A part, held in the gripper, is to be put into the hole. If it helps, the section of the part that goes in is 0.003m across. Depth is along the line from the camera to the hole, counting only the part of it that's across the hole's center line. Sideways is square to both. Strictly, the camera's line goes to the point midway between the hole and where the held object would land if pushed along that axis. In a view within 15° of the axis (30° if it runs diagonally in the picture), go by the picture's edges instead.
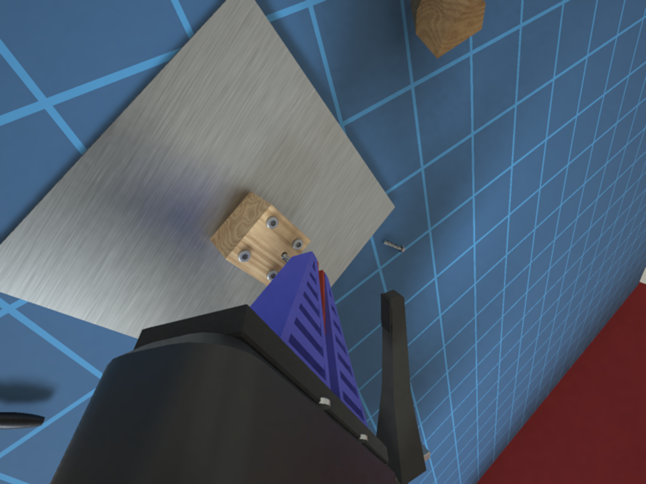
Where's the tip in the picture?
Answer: [284, 256]
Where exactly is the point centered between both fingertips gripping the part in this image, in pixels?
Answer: [310, 268]
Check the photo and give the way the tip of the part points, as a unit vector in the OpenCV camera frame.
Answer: [-0.59, -0.39, 0.70]
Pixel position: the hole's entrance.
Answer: [284, 255]
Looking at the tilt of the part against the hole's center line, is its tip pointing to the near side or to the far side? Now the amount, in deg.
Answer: Hard to tell from this view: somewhere between 12.0 deg to the near side and 22.0 deg to the far side. I'd look again from closer, or from another side.
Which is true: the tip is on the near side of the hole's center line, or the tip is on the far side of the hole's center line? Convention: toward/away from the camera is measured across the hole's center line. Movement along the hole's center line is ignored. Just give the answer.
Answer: Near side
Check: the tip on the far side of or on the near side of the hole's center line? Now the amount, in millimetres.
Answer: Near side, 1.7 mm
